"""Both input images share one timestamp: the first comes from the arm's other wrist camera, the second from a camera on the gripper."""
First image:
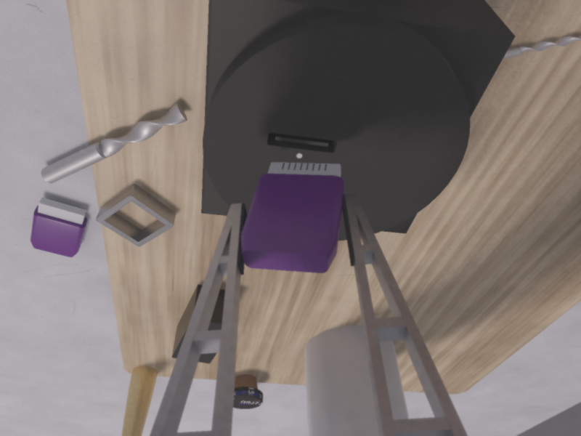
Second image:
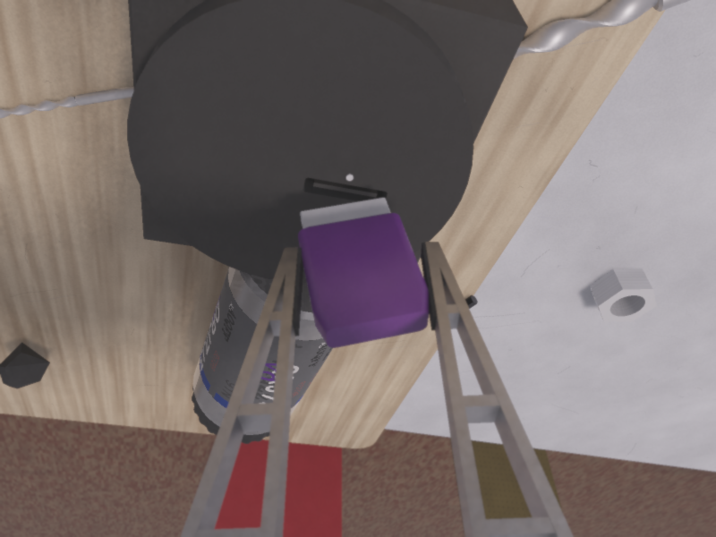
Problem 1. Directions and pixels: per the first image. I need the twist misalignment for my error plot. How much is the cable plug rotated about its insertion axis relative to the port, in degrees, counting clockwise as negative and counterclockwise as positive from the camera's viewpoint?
16°
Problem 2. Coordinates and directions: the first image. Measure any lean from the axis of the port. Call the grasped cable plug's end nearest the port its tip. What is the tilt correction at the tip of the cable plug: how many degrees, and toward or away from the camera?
2° toward the camera
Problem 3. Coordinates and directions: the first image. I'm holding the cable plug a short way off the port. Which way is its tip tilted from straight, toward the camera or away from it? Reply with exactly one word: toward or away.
away
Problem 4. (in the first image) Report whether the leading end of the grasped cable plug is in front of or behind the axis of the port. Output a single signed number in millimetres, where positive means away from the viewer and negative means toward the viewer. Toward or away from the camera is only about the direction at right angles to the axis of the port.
2.3
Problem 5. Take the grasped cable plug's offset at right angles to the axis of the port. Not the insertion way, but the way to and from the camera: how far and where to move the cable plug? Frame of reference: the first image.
2.3 mm closer to the camera
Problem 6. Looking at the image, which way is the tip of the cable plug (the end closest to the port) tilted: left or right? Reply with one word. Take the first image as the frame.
right
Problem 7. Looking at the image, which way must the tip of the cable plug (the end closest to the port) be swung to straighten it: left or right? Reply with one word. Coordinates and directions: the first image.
left
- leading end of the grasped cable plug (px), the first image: x=305, y=168
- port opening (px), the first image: x=302, y=143
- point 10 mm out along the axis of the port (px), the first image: x=303, y=161
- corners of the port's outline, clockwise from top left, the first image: x=268, y=132, x=337, y=141, x=334, y=153, x=266, y=144
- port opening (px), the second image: x=345, y=191
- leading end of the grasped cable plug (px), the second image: x=343, y=210
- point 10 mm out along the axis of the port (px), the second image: x=345, y=214
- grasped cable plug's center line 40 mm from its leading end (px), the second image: x=377, y=327
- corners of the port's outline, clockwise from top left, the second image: x=305, y=177, x=388, y=191, x=383, y=205, x=302, y=191
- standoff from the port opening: 10.8 mm
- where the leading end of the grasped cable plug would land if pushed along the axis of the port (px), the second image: x=343, y=185
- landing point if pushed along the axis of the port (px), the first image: x=304, y=148
